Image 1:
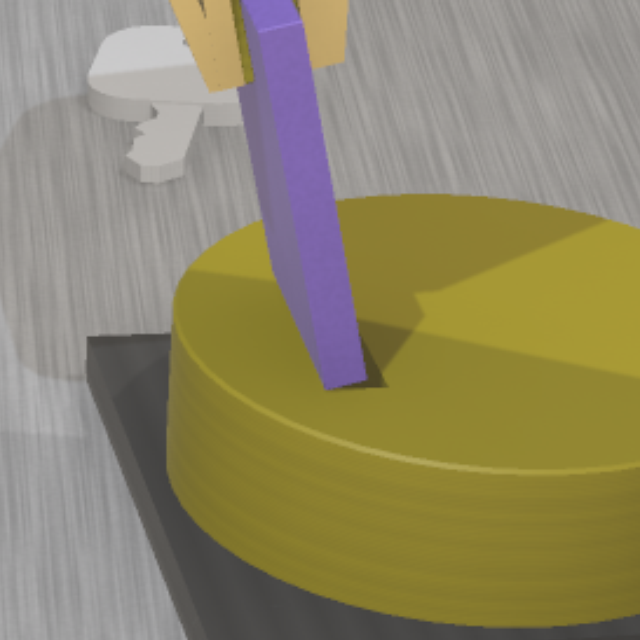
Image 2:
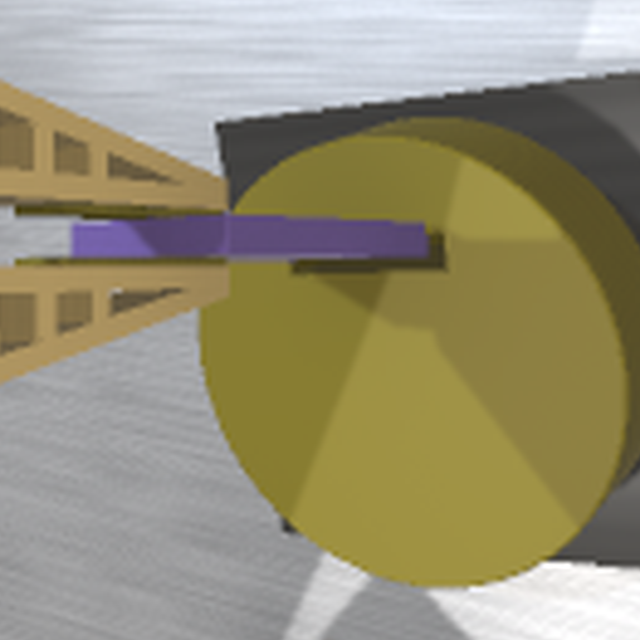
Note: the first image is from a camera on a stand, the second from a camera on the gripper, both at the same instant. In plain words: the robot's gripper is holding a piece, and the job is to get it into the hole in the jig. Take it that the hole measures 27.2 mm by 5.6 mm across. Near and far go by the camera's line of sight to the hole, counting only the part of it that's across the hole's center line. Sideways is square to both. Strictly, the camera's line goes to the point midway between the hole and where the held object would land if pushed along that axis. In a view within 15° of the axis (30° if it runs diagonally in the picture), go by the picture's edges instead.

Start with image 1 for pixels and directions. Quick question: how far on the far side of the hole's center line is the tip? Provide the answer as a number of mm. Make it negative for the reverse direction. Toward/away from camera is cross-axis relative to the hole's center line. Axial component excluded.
-1.6
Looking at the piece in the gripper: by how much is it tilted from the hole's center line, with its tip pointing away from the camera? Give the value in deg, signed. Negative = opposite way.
8
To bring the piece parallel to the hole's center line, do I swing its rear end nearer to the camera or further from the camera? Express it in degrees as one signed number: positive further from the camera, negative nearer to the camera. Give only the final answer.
8
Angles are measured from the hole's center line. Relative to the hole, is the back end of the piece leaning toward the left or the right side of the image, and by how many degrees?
Toward the left side, 12 degrees
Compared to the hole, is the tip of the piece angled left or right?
Right.
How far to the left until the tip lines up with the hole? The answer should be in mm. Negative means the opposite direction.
-2.0
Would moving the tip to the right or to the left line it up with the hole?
Right
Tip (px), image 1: (319, 325)
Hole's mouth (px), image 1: (336, 334)
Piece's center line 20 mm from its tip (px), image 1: (291, 177)
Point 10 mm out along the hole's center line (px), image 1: (342, 255)
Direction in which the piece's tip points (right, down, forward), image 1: [0.07, 0.77, 0.64]
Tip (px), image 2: (350, 242)
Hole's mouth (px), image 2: (364, 254)
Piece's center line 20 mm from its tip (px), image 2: (270, 240)
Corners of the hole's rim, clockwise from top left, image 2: (285, 241), (443, 232), (448, 270), (291, 275)
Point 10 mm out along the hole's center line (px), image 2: (332, 270)
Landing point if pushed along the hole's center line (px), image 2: (356, 240)
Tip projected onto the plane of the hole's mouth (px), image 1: (318, 338)
